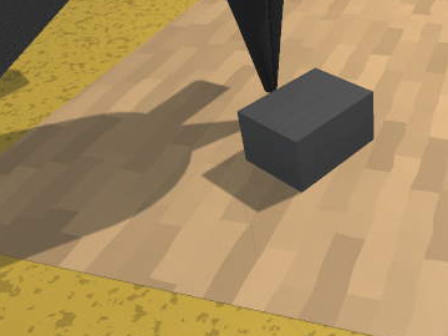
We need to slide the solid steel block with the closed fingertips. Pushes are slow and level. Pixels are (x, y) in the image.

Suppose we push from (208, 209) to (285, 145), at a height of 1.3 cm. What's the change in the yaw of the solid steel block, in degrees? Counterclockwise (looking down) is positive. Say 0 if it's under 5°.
0

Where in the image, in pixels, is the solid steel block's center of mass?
(309, 126)
